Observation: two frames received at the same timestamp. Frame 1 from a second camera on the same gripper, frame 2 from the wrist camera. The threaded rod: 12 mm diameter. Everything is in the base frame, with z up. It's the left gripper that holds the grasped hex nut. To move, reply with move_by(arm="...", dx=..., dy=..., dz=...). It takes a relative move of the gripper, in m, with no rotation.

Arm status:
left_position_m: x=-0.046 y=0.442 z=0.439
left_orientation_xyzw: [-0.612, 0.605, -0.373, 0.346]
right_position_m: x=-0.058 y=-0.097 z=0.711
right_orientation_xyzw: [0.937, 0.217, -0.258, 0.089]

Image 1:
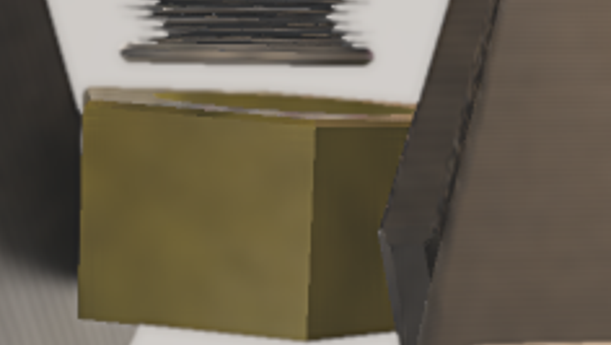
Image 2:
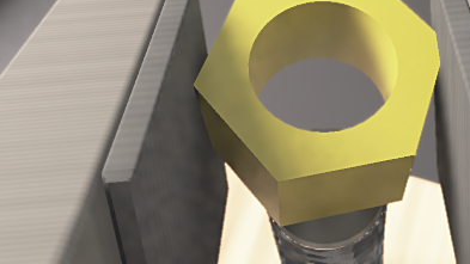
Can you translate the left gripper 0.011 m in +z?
move_by(arm="left", dx=0.000, dy=0.000, dz=0.011)
